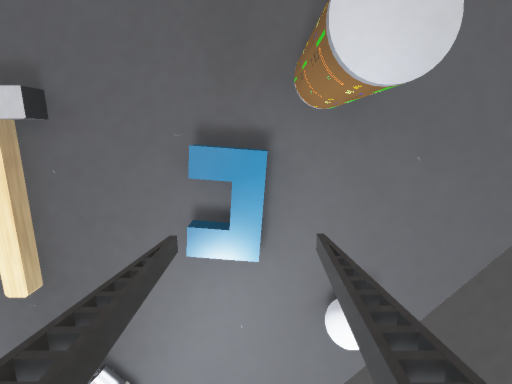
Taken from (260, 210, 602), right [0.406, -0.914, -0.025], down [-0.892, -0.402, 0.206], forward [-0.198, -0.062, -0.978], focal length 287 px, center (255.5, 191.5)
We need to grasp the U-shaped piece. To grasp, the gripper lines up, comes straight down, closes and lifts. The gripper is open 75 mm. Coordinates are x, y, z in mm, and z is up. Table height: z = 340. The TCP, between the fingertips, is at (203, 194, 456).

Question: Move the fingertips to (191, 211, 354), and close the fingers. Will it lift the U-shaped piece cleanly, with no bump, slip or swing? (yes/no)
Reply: yes
